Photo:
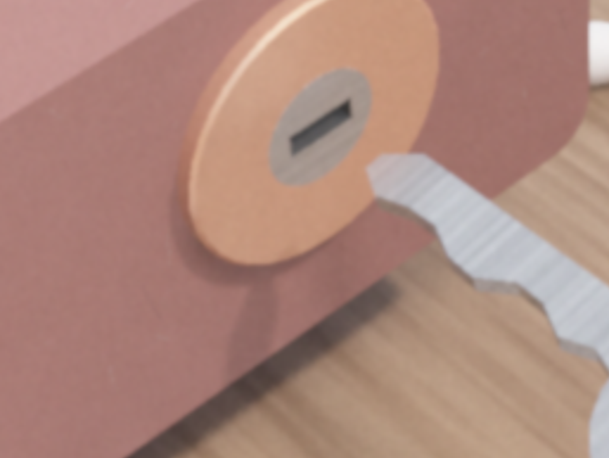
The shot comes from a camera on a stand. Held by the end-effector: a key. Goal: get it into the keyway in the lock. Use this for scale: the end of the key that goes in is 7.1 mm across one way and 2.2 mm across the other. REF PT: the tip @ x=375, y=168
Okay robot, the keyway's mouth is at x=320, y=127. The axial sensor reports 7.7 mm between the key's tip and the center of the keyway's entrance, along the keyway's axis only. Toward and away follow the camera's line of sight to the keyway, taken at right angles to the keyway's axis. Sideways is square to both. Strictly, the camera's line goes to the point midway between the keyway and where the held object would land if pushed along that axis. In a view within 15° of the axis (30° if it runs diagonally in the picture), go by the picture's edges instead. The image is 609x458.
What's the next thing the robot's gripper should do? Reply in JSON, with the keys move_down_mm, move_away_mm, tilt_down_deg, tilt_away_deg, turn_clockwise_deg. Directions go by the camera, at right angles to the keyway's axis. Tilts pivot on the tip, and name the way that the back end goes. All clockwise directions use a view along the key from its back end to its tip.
{"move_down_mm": 0.1, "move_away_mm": 0.0, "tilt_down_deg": 1, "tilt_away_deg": -1, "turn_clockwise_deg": 9}
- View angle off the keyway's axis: 56°
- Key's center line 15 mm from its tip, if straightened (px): x=486, y=253
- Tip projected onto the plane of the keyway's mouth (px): x=321, y=126
